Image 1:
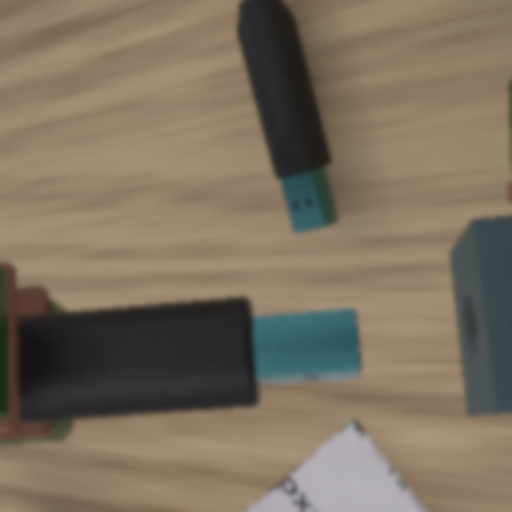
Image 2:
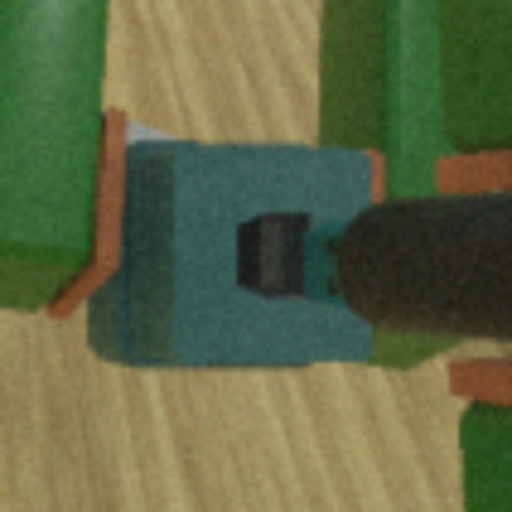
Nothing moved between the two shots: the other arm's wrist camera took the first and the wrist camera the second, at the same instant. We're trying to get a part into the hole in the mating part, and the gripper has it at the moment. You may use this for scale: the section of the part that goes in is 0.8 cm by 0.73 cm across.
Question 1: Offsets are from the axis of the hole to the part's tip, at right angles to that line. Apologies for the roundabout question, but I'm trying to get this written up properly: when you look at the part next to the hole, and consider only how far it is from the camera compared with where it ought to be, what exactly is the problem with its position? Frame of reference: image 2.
It's too far from the camera
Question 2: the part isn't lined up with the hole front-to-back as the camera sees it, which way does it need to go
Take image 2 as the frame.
forward, toward the camera
